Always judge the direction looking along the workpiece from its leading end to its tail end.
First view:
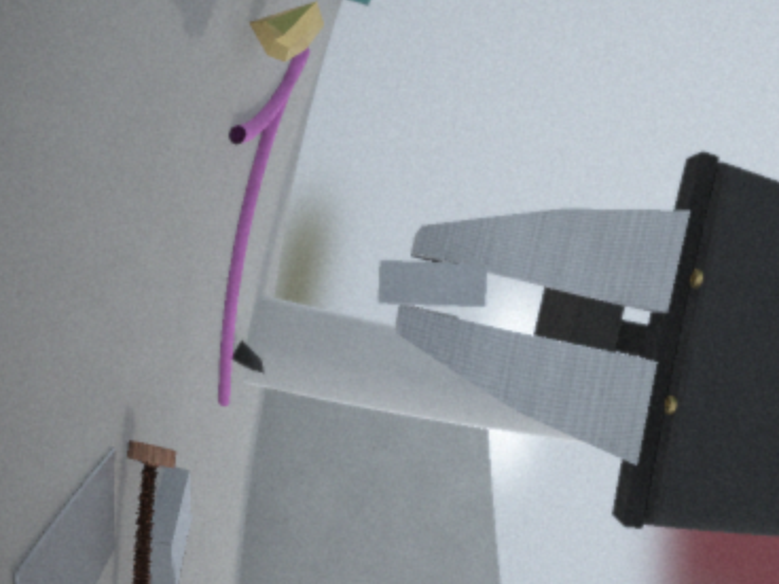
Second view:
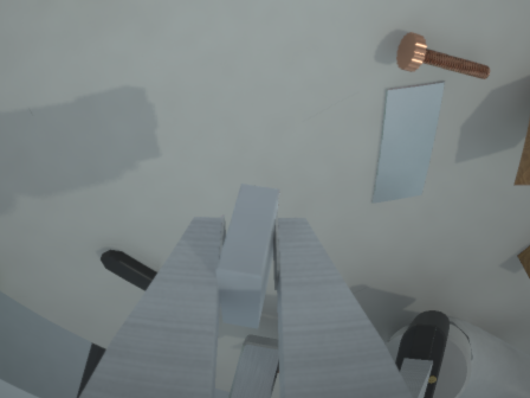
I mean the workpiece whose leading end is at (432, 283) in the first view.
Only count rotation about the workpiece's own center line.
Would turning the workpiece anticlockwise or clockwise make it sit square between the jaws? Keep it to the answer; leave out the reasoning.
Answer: clockwise
